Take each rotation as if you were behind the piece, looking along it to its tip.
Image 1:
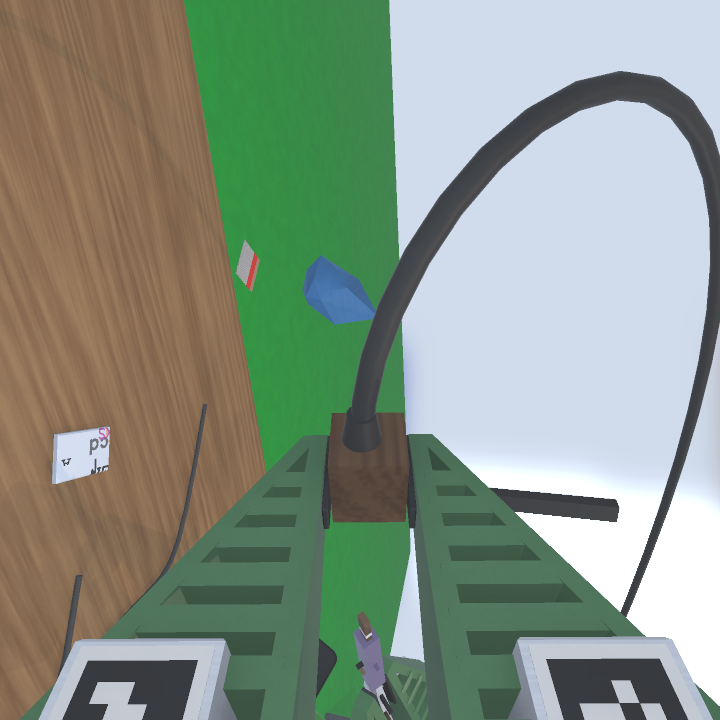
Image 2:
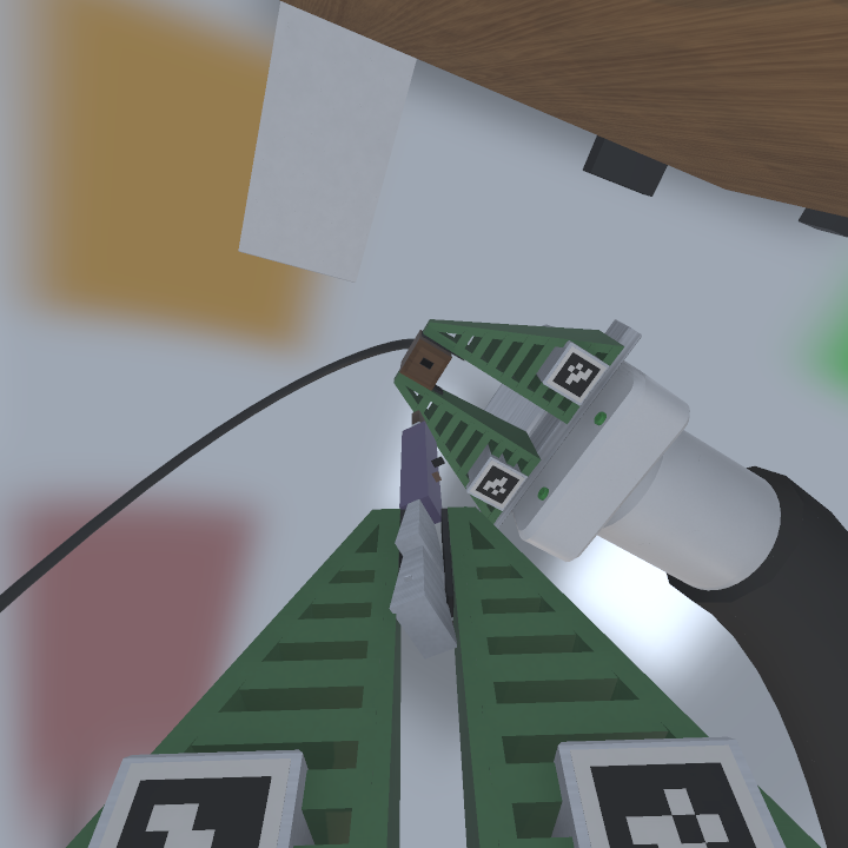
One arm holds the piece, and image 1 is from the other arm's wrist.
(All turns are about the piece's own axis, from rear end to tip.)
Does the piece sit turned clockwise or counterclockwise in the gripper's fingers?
counterclockwise
